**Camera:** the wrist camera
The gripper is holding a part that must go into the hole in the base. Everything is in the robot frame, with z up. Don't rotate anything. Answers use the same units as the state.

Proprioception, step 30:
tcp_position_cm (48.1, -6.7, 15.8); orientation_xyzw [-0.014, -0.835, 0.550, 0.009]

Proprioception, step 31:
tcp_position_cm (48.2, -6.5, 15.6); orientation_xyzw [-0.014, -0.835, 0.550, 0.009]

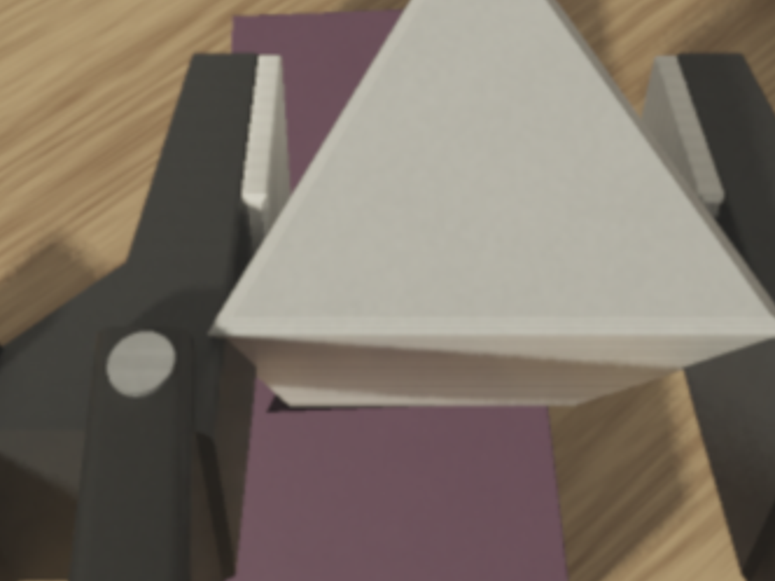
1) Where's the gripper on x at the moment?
48.2 cm
